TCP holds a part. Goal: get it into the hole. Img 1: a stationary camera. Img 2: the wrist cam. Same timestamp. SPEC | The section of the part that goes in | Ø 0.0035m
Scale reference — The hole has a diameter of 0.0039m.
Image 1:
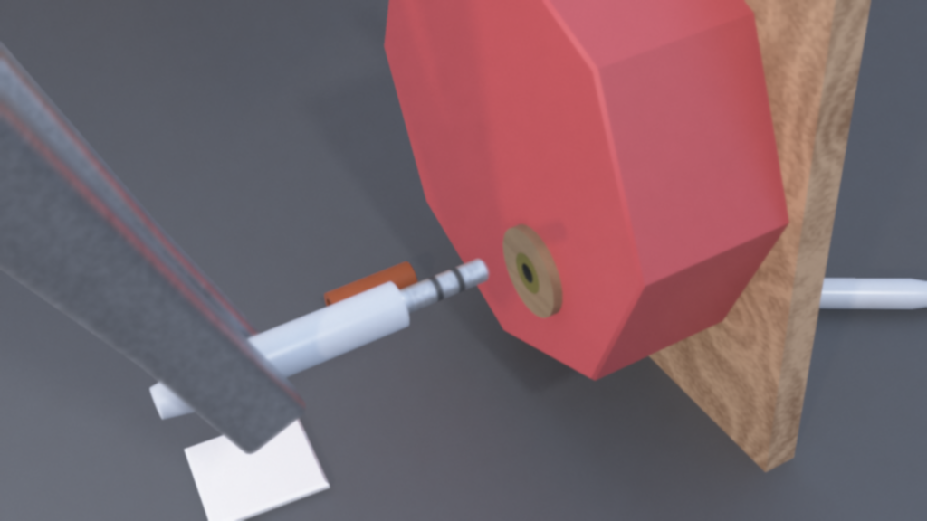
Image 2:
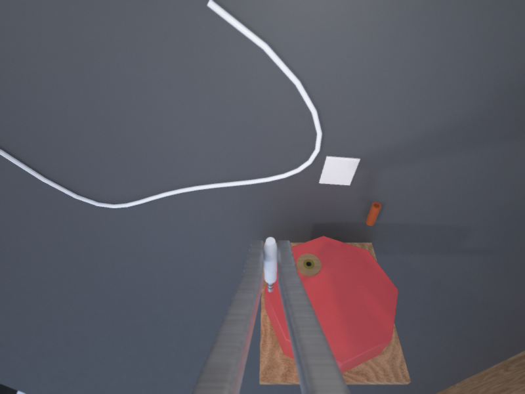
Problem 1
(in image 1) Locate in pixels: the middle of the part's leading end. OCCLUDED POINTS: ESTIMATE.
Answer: x=485, y=268

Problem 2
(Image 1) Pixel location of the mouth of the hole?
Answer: x=527, y=273

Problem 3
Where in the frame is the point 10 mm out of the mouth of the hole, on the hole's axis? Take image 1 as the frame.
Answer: x=480, y=293

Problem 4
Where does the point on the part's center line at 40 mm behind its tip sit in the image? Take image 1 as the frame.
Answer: x=223, y=376

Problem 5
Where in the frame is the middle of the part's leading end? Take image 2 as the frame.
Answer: x=270, y=289

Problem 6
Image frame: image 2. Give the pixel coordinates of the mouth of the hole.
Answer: x=308, y=264

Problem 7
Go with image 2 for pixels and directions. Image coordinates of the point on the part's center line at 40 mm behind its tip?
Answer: x=270, y=251

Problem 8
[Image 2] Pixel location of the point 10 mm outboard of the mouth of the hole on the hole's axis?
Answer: x=310, y=256

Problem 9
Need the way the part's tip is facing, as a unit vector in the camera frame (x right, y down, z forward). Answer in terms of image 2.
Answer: [0.00, 0.69, 0.73]

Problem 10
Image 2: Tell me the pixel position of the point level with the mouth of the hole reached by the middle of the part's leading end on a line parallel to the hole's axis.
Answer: x=270, y=306

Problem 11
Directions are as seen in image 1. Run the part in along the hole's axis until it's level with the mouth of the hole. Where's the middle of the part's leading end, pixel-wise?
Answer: x=616, y=214

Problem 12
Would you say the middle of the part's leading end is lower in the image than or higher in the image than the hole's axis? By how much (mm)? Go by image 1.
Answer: higher, 3 mm

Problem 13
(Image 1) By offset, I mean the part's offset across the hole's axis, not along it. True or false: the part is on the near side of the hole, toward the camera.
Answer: True

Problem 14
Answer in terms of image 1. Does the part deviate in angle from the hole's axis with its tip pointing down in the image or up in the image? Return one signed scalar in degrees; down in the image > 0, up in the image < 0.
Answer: 0

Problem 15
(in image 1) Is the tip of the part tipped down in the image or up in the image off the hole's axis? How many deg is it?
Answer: 0°

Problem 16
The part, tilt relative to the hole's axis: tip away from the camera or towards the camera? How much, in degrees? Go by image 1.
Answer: 0°
